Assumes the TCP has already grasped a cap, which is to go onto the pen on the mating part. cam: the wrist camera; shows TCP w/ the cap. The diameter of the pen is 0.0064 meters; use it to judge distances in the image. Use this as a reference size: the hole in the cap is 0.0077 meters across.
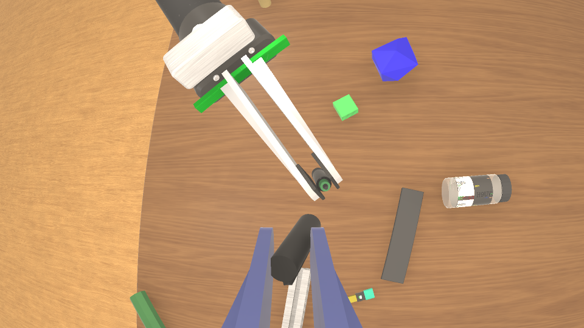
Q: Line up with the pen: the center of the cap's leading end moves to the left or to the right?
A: Right
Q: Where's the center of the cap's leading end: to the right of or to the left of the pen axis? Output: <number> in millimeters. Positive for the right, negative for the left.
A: -11.9
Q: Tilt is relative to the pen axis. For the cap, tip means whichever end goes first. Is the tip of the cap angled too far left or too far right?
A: Too far right
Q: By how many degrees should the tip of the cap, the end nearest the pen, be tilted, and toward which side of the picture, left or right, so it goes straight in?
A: 16° to the left
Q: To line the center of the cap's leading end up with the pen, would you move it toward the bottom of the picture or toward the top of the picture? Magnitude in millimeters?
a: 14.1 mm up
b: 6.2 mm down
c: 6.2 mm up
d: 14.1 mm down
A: c
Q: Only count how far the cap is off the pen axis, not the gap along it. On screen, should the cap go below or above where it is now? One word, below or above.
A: above
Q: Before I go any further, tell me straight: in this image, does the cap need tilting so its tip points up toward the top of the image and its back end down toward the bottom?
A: No
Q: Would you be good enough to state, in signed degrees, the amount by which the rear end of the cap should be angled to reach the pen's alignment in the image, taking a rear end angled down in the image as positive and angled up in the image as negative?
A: -6°
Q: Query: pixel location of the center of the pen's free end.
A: (326, 188)
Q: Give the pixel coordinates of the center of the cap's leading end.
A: (309, 224)
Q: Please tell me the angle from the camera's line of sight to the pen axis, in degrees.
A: 12°
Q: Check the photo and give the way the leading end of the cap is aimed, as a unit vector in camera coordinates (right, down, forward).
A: [0.28, -0.21, 0.94]
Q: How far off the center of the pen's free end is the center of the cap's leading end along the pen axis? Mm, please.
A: Can't tell exactly when looking along the axis: probably 34 to 53 mm. A side view would settle it.
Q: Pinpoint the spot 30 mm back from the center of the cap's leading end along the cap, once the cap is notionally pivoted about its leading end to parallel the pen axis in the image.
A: (314, 251)
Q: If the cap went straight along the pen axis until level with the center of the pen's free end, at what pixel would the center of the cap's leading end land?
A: (304, 199)
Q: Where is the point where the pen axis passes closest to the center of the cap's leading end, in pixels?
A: (338, 209)
